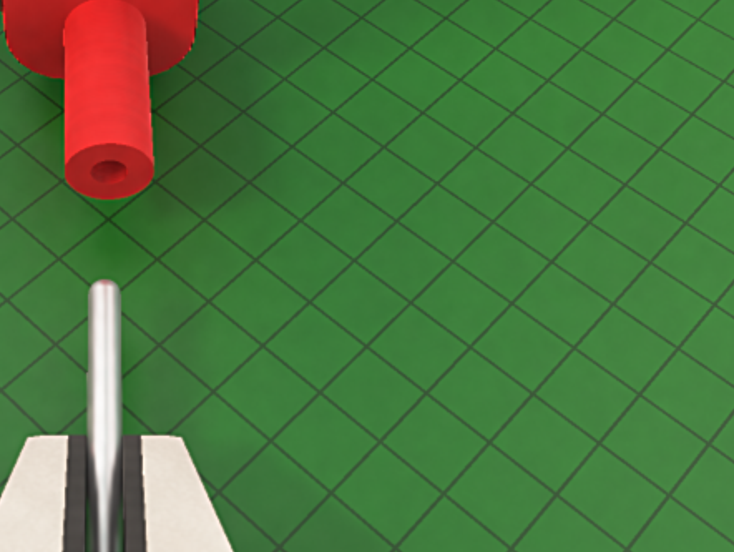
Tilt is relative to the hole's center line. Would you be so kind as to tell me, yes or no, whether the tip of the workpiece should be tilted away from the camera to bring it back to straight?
Yes

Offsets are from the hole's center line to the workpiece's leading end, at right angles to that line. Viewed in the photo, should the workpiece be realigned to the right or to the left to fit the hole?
Right

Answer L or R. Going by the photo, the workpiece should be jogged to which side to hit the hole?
R

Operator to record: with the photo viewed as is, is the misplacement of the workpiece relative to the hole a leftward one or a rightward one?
Leftward

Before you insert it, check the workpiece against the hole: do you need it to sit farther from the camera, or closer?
Closer
